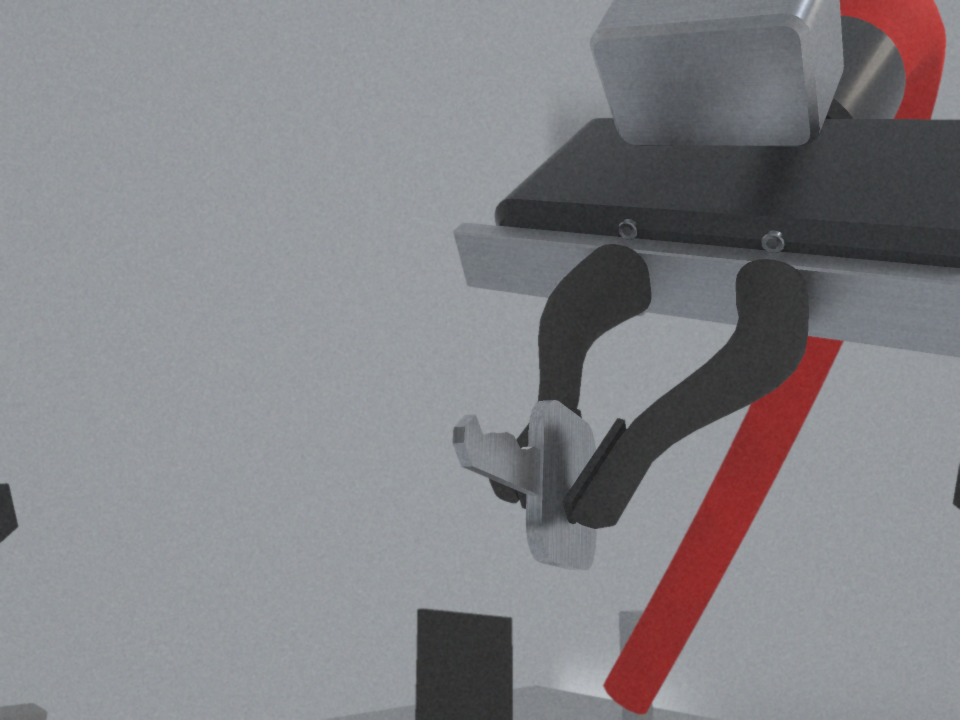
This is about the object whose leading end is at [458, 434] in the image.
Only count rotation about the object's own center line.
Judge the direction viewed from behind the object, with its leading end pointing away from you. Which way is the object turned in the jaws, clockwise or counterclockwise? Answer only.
clockwise
